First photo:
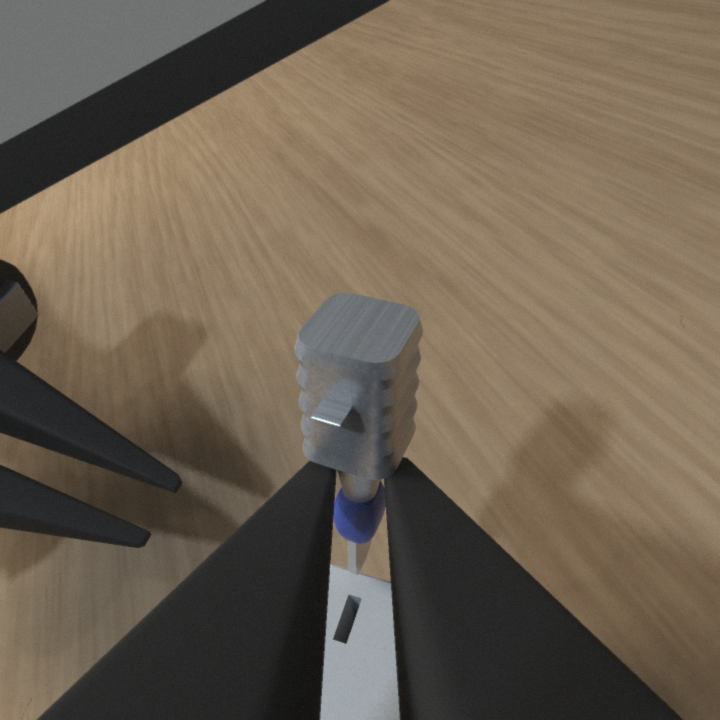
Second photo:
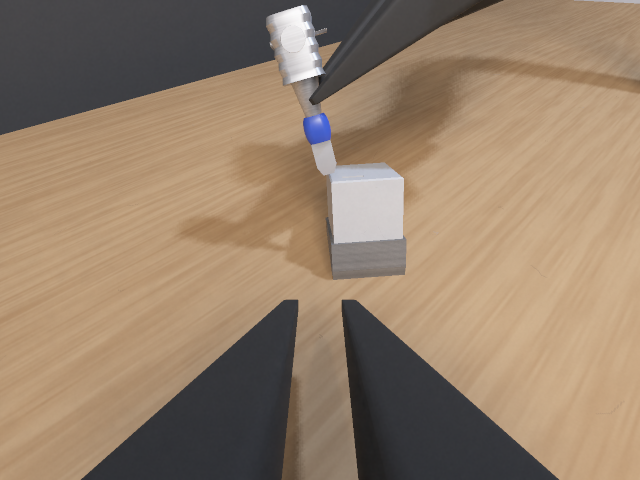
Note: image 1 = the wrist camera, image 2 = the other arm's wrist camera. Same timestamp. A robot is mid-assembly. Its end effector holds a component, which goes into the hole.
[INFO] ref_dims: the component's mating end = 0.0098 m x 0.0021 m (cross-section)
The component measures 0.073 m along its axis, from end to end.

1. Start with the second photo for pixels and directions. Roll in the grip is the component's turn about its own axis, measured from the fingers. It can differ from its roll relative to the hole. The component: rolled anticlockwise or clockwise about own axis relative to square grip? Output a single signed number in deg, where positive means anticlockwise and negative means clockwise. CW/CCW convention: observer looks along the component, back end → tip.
-23

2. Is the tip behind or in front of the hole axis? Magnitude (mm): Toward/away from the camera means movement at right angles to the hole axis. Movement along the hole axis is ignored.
1.9 mm in front

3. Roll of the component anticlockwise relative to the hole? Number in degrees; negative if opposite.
-3

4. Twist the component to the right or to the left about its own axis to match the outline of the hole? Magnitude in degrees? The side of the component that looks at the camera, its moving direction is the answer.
3° right

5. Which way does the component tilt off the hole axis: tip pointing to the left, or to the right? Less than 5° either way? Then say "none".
right

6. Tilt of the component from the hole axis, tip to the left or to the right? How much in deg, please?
12° right
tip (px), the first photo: (360, 565)
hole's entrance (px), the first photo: (347, 618)
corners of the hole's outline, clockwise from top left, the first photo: (348, 594), (361, 598), (346, 644), (332, 639)
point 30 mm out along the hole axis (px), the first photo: (332, 567)
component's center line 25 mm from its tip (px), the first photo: (360, 500)
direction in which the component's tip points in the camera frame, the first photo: [0.00, 0.79, 0.62]
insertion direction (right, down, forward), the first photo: [0.09, 0.65, 0.75]
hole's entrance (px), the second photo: (353, 176)
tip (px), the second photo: (329, 173)
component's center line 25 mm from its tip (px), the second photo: (315, 124)
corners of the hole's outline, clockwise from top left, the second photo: (341, 176), (363, 175), (364, 176), (342, 178)
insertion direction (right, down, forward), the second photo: [0.06, 0.93, 0.36]
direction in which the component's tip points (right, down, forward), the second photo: [0.26, 0.91, 0.34]
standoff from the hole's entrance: 2.4 mm
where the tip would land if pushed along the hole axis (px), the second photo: (329, 178)
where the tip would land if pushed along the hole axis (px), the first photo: (360, 569)
